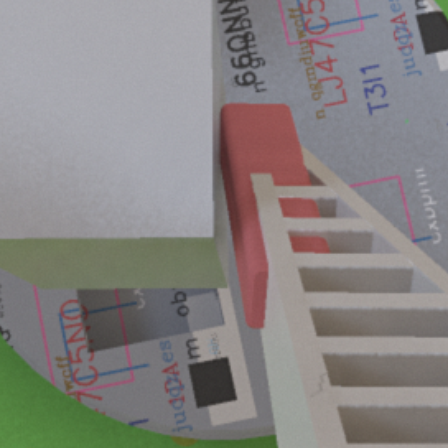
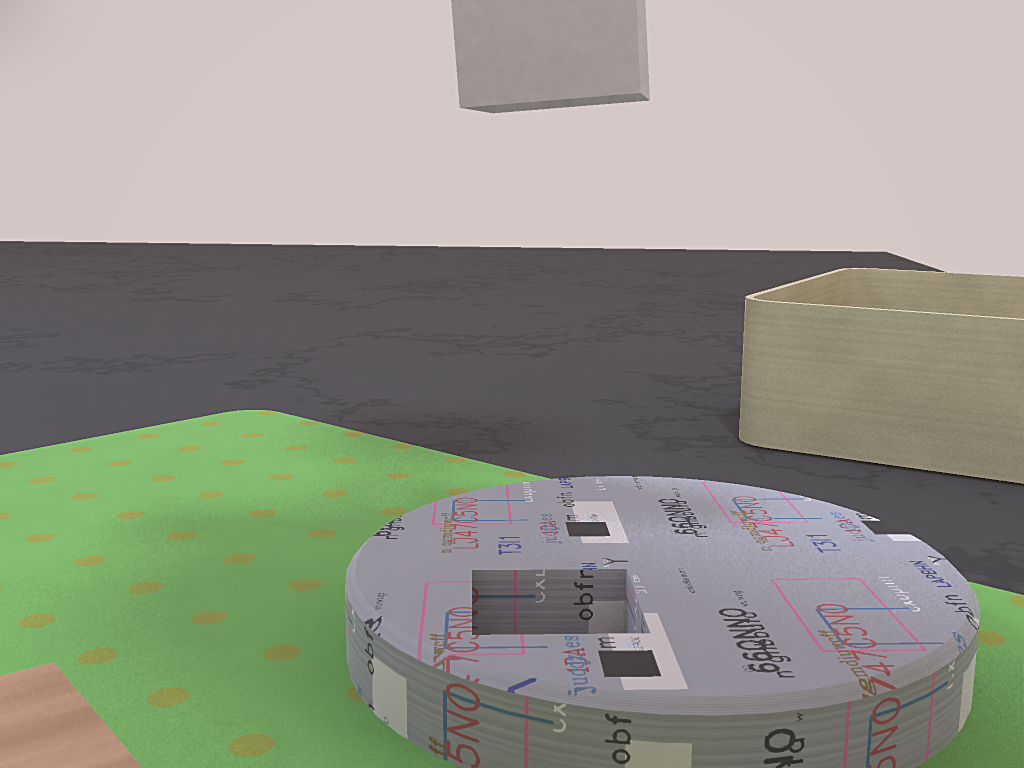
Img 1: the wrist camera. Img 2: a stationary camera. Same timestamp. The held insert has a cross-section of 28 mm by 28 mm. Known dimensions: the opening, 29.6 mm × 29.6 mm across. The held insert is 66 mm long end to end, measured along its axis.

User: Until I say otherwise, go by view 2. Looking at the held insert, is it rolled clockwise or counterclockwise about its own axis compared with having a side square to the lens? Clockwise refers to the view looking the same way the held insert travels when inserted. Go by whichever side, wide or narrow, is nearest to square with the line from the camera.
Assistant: clockwise

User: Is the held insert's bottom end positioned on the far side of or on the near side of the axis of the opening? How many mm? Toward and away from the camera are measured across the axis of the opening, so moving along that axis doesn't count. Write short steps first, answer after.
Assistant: Leading end at (560, 104), opening at (555, 599)
Gap along the axis ≈ 85.7 mm
Pushed straight in, it lands at (554, 593)
Its miss has a component of 5.7 px to the far side
Scale that way ≈ 2.14 px/mm
Offset = 5.7 / 2.14 = 2.7 mm
Final answer: far side, 2.7 mm

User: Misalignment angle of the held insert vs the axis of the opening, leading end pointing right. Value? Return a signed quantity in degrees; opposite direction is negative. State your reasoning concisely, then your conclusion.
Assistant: Leading end at (560, 104)
10 mm back along its center line: (556, 41)
If it were straight, that would be at (561, 40)
The difference has a component of 4.7 px left
At about 6.13 px/mm, that's 4.7 / 6.13 = 0.8 mm
Its top leans asin(0.8 / 10) = 5° that way, so its leading end points right
Final answer: 5

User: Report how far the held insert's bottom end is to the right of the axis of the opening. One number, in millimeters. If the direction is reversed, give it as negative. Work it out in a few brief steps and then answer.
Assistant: Leading end at (560, 104), opening at (555, 599)
Gap along the axis ≈ 85.7 mm
Pushed straight in, it lands at (554, 593)
Its miss has a component of 1.0 px left
Scale that way ≈ 5.59 px/mm
Offset = 1.0 / 5.59 = 0.2 mm
Final answer: -0.2

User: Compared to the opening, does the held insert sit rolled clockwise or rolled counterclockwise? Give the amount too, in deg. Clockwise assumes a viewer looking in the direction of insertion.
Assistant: clockwise, 12 deg

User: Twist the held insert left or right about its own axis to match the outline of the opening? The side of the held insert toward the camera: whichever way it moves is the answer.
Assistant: right

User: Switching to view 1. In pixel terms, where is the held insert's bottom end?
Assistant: (134, 196)

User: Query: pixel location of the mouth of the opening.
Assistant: (142, 270)

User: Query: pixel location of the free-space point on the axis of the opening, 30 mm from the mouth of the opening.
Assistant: (141, 254)

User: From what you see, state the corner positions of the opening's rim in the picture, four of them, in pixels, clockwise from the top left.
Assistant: (61, 216), (196, 189), (225, 325), (87, 353)

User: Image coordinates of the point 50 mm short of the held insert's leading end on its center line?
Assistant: (95, 133)

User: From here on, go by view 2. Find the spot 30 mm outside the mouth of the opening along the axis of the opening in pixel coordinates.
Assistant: (557, 435)

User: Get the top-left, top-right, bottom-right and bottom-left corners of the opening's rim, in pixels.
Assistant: (472, 570), (626, 569), (650, 633), (471, 634)

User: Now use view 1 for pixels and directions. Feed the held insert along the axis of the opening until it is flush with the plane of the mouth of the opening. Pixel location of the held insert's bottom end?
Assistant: (140, 258)

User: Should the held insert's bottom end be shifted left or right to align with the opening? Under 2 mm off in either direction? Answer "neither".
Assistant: neither

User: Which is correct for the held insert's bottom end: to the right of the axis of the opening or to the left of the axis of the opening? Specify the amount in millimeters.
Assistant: left, 0.5 mm
